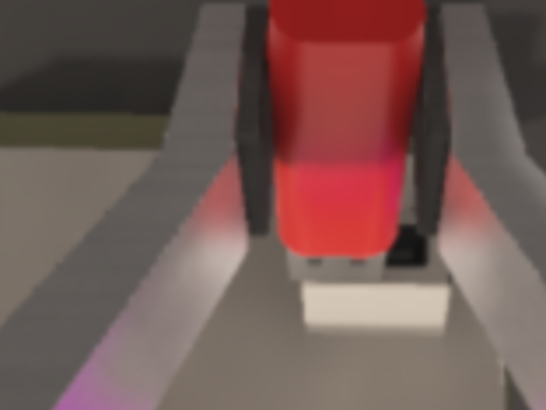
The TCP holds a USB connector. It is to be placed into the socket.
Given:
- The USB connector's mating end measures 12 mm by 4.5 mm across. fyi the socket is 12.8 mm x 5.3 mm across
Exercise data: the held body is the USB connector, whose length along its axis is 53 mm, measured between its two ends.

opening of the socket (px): (376, 245)
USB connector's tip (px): (335, 264)
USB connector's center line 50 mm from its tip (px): (346, 24)
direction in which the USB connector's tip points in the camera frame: [-0.02, 0.63, 0.77]
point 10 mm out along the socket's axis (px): (377, 205)
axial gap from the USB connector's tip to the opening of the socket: 2.1 mm
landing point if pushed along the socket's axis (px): (335, 272)
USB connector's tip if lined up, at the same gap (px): (376, 237)
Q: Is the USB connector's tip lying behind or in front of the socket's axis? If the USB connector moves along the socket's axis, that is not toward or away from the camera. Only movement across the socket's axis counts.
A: in front
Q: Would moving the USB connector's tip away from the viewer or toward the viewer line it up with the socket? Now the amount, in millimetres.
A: away, 3.9 mm
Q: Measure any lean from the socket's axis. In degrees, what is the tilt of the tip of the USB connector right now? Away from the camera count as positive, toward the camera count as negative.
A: +3°
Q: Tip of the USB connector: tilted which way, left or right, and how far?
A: 2° to the left
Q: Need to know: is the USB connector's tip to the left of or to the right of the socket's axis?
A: left
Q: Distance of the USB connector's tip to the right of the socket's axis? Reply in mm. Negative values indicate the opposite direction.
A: -5.3
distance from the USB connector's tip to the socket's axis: 6.6 mm
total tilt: 4°
